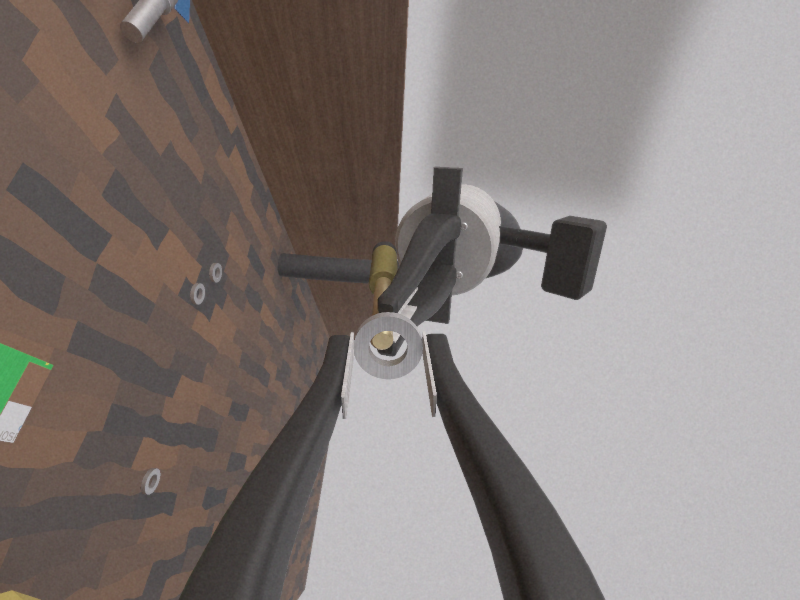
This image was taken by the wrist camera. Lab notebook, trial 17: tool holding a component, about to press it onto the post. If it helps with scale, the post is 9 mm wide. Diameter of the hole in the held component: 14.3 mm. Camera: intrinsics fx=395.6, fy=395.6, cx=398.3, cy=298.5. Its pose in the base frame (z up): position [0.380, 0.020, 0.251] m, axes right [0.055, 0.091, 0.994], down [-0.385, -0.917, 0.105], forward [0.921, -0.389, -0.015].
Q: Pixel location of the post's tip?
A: [381, 340]
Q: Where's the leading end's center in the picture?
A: [388, 343]
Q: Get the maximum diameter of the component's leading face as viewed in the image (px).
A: 67
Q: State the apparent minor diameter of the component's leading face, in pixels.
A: 61
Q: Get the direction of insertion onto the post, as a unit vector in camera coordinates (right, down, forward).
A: [-0.02, -0.39, 0.92]
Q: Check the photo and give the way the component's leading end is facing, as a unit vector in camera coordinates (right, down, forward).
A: [-0.01, -0.32, 0.95]
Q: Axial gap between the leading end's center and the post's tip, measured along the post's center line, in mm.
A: 2.0 mm
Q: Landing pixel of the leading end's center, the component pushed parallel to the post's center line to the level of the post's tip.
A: [388, 340]
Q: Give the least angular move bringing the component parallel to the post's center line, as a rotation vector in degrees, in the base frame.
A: [0, 1, 4]
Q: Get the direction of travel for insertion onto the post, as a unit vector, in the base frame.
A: [1.00, 0.00, -0.08]
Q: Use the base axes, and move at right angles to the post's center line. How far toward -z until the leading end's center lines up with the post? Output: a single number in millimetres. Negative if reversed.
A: 2.6
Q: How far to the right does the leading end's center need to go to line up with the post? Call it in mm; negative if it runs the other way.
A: -2.6
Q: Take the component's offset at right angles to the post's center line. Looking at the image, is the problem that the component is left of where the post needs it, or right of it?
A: It's right of it.
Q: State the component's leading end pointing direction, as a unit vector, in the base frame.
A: [1.00, -0.07, -0.06]
